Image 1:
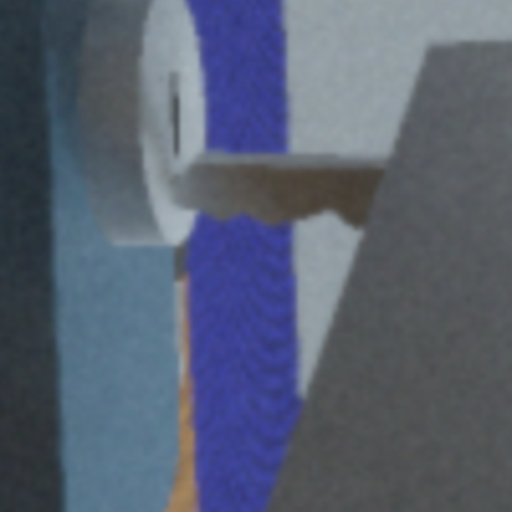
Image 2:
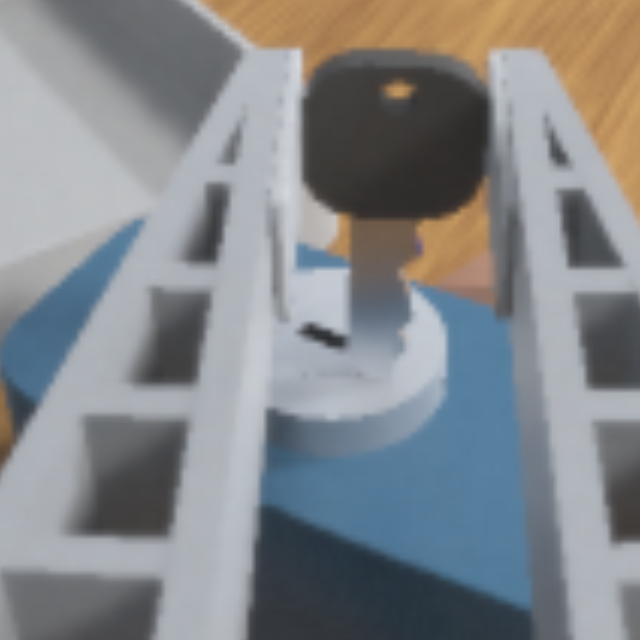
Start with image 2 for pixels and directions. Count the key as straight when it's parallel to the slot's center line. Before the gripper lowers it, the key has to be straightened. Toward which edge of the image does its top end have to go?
Left
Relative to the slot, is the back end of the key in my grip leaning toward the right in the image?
Yes
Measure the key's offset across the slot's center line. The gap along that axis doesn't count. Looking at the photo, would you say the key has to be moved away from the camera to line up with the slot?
Yes
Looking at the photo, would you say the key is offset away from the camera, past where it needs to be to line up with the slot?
No
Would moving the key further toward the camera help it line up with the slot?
No
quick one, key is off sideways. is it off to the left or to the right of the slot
to the right
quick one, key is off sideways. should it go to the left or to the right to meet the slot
to the left
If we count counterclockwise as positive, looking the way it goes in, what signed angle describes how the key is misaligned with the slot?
28°
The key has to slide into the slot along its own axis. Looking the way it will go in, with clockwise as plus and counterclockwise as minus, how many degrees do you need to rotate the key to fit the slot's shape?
+28°
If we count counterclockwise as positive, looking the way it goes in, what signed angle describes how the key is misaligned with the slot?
28°
